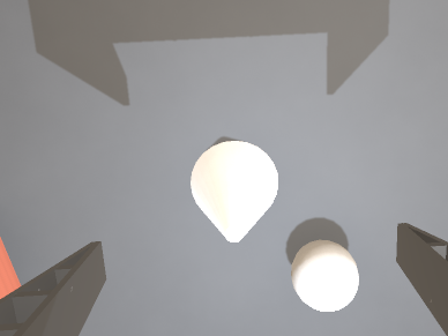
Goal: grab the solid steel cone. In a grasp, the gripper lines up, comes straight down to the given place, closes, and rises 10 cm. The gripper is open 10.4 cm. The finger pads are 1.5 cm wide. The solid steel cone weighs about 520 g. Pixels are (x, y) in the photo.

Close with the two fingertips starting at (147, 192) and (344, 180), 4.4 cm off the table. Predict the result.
It slips out as the fingers close.
